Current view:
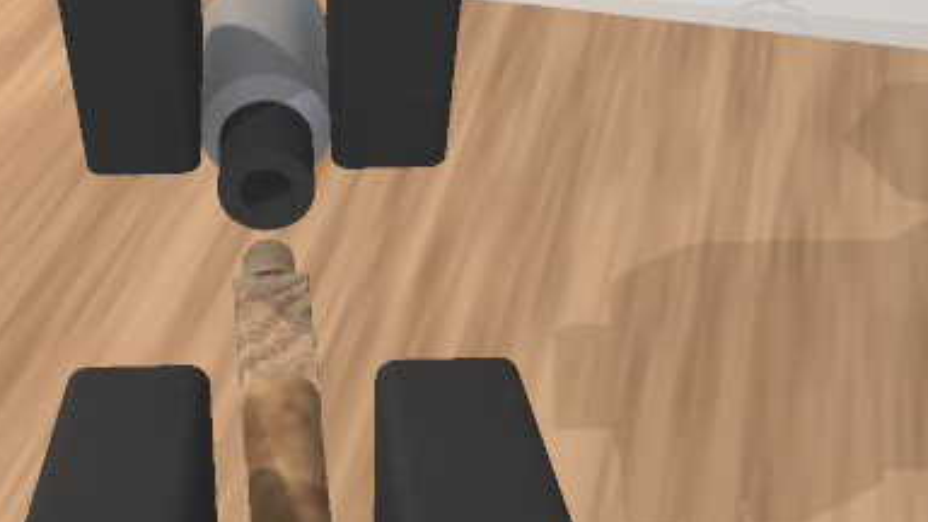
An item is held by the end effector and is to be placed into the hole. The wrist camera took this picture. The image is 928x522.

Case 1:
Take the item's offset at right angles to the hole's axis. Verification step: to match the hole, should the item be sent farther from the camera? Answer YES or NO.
NO
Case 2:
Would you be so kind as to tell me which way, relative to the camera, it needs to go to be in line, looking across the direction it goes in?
Toward the camera
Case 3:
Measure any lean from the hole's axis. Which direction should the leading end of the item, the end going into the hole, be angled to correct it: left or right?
right
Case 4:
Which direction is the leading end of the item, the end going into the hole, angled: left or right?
left
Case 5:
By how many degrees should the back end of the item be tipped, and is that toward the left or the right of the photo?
3°, toward the left.
